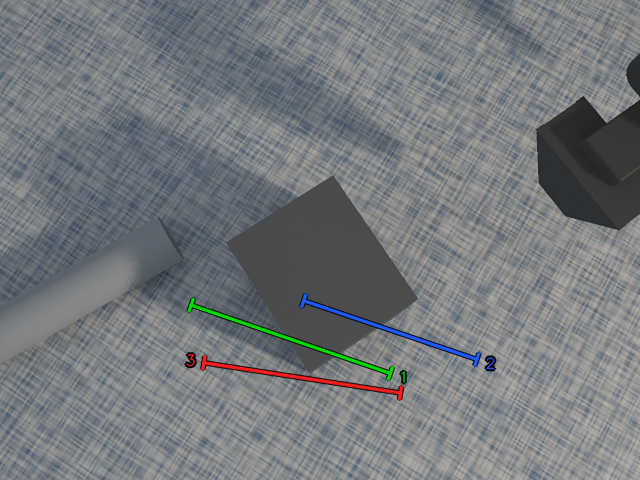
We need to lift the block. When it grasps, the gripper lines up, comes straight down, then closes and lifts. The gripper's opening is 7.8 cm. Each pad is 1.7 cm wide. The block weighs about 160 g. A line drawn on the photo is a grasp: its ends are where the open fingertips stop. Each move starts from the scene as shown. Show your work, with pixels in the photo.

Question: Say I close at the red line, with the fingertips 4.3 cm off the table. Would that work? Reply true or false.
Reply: Open fingertips: [203, 362] and [400, 393]
Way in: clear.
The fingers overlap it by 2.0 cm from their tips.
They meet a corner or a slope.
That's too steep for friction to hold.
Answer: false

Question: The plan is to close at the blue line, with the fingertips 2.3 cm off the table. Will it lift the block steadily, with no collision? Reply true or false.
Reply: Open fingertips: [303, 300] and [476, 359]
Way in: a finger hits the block at [284, 306].
Answer: false
